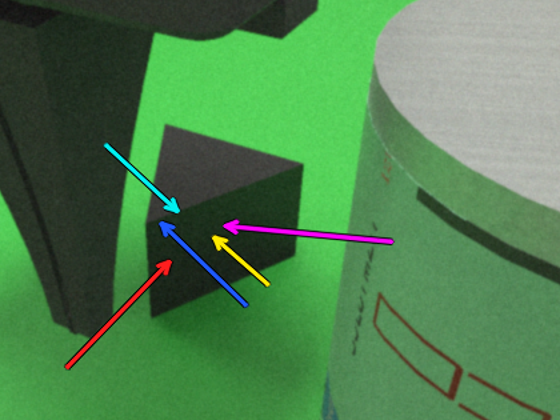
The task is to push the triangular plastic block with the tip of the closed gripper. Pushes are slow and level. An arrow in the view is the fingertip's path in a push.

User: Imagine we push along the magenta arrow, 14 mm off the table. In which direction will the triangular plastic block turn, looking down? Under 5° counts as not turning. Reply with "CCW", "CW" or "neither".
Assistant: CCW
